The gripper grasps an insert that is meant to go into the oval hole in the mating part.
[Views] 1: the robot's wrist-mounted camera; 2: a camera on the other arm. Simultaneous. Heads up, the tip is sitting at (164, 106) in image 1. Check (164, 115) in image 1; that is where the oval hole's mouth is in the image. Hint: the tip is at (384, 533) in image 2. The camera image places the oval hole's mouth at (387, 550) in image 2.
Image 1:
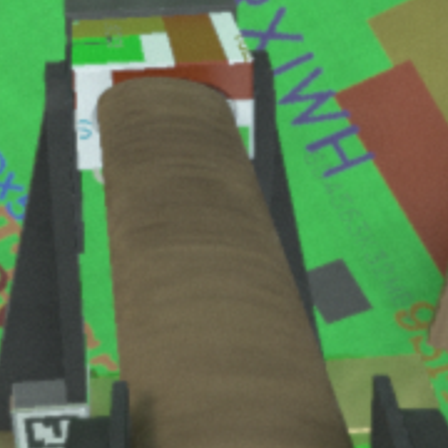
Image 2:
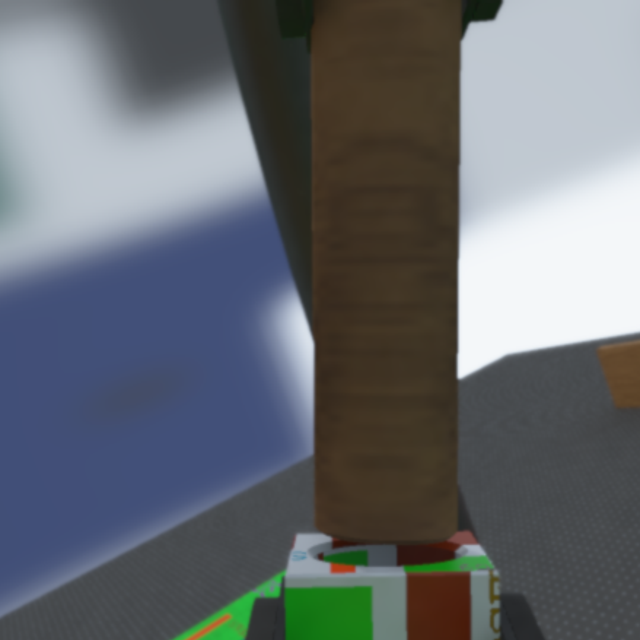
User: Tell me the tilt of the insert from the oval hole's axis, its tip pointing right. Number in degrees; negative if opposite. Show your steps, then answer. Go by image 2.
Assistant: Tip at (384, 533)
50 mm back along its center line: (384, 219)
If it were straight, that would be at (381, 221)
The difference has a component of 3.6 px right
At about 6.34 px/mm, that's 3.6 / 6.34 = 0.6 mm
Its rear end leans asin(0.6 / 50) = 1° that way, so its tip points left
=> -1
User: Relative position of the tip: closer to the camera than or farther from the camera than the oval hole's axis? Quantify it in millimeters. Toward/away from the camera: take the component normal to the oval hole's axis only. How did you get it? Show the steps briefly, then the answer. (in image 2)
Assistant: Image 2: tip at (384, 533), oval hole at (387, 550)
Image 1: tip at (164, 106), oval hole at (164, 115)
Let g be the gap along the axis, d the offset away from image 2's camera, and s the offset to the right in image 2
s ≈ -0.4 mm
In image 2 it looks 2.6 mm out along the axis: 0.95 g + 0.33 d = 2.6
In image 1 it looks -1.6 mm out along the axis: 0.4 g - 0.89 d + 0.22 s = -1.6
Solving: g = 1.9 mm, d = 2.5 mm
=> farther, 2.5 mm
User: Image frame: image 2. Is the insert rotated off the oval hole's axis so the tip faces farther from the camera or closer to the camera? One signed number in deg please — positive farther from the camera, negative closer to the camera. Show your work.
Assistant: If it were straight, the insert would be seen about 72° from end-on
It's seen about 70° from end-on
Its rear end leans 72 - 70 = 2° closer to the camera, so its tip points farther from the camera
=> +2
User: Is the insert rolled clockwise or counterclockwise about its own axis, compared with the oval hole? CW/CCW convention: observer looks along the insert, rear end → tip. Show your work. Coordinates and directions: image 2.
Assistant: Across its tip, its midline runs from (322, 530) to (449, 537)
Matched to the oval hole, that would run from (320, 534) to (448, 533)
So it's rolled about 9° clockwise
=> clockwise
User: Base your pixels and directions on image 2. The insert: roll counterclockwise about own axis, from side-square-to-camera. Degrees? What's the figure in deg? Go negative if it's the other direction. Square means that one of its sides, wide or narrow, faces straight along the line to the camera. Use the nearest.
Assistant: -5
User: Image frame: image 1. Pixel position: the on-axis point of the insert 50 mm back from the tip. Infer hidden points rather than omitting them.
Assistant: (202, 276)
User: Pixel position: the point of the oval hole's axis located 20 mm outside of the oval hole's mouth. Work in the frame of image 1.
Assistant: (176, 167)
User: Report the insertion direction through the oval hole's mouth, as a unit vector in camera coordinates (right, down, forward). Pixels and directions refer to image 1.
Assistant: [-0.08, -0.34, 0.94]
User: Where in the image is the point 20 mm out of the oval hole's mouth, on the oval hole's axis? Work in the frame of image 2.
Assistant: (385, 423)
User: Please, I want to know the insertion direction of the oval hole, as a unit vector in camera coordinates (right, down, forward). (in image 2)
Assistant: [0.01, 1.00, 0.02]
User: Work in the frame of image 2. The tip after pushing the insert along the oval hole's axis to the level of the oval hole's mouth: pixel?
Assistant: (384, 545)
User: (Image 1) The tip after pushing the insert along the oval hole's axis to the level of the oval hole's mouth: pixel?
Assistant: (163, 101)
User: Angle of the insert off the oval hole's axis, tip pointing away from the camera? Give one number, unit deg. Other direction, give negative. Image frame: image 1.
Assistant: -3
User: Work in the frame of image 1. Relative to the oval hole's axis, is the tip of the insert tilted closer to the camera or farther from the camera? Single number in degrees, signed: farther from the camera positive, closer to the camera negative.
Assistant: -3
